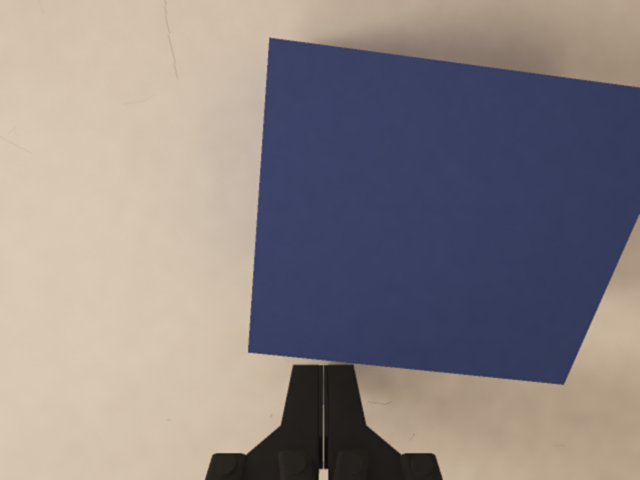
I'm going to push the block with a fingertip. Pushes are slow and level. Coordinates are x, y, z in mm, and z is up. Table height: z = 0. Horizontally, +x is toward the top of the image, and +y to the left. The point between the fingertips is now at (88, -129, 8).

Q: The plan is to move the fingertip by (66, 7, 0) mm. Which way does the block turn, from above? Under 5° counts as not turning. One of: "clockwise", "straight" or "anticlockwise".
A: clockwise

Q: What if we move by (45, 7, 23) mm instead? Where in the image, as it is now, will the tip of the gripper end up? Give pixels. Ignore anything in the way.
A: (289, 281)

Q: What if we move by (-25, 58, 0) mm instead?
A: (135, 444)
